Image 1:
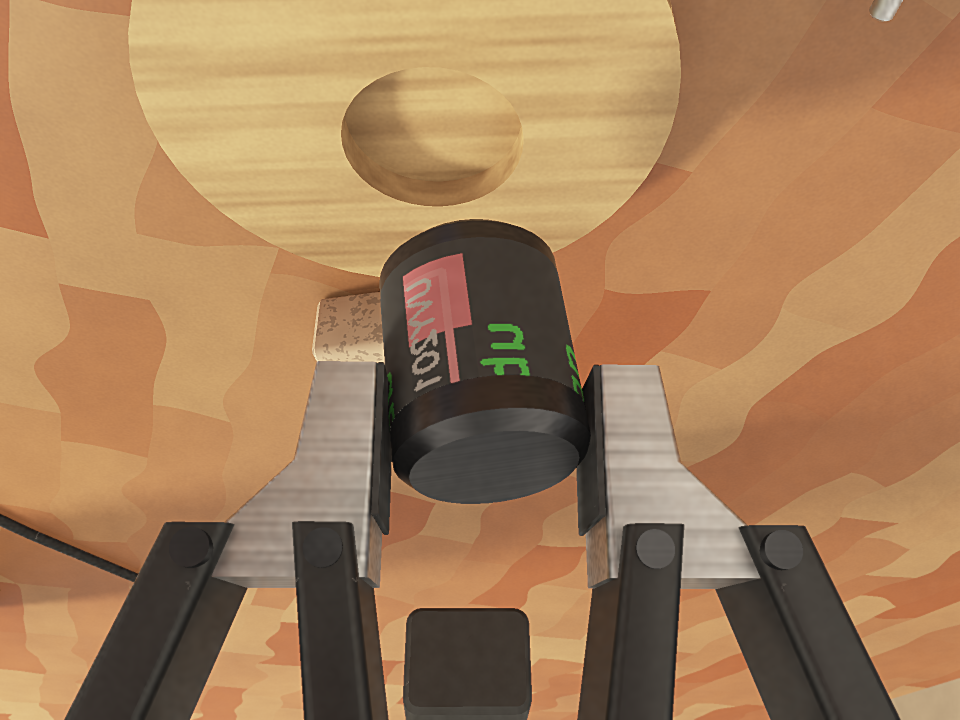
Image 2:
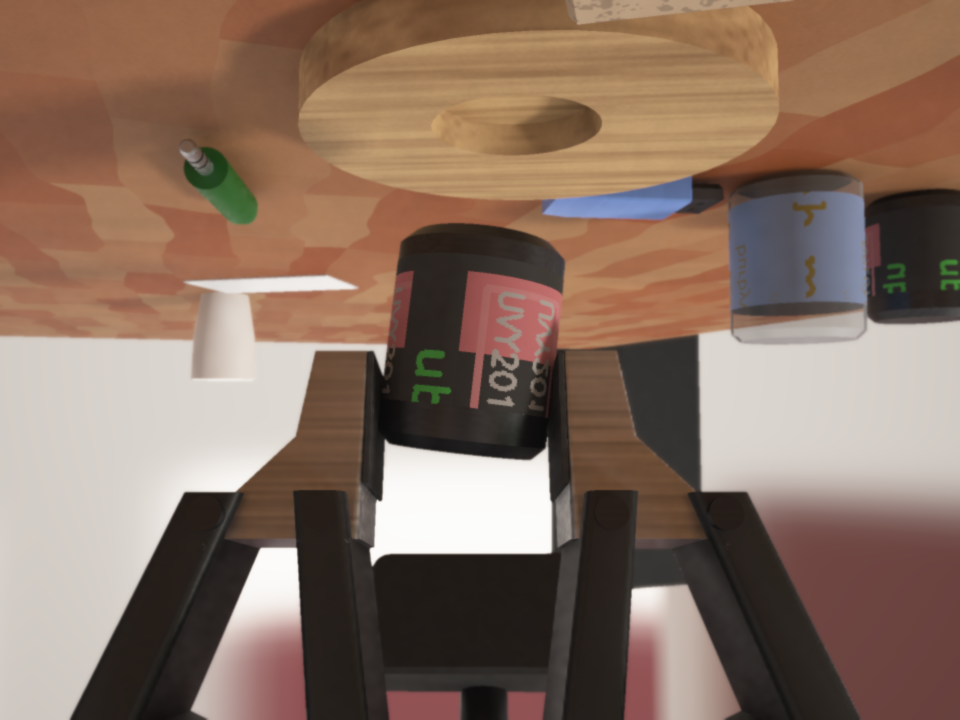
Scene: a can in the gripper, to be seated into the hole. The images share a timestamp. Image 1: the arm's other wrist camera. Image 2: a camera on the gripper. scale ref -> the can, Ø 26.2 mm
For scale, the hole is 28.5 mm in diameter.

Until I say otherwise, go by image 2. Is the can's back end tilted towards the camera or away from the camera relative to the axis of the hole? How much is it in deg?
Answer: 2° towards

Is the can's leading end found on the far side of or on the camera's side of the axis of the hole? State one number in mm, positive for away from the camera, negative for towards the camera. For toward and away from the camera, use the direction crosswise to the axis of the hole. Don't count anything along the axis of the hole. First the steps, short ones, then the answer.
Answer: Image 2: leading end at (483, 243), hole at (516, 128)
Image 1: leading end at (466, 268), hole at (432, 142)
Let g be the gap along the axis, d the offset away from image 2's camera, and s the offset to the right in image 2
s ≈ -5.3 mm
In image 2 it looks 17.3 mm out along the axis: 0.94 g + 0.34 d + 0.01 s = 17.3
In image 1 it looks 17.8 mm out along the axis: 0.68 g - 0.73 d + 0.06 s = 17.8
Solving: g = 20.5 mm, d = -5.7 mm
Answer: -5.7

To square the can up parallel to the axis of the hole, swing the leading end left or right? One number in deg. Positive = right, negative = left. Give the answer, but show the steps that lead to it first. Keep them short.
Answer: Leading end at (483, 243)
30 mm back along its center line: (462, 432)
If it were straight, that would be at (484, 433)
The difference has a component of 21.9 px left
At about 6.44 px/mm, that's 21.9 / 6.44 = 3.4 mm
Its back end leans asin(3.4 / 30) = 7° that way, so its leading end points right
Answer: -7
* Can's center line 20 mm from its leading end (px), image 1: (482, 384)
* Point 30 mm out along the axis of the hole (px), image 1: (427, 294)
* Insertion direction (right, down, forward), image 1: [-0.01, -0.84, 0.55]
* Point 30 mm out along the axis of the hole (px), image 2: (516, 306)
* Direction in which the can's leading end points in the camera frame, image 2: [0.11, -0.99, 0.10]
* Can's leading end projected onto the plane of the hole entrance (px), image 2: (483, 115)
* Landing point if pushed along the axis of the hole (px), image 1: (467, 169)

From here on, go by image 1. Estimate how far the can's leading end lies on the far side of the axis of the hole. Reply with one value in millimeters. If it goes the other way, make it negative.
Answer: 5.5
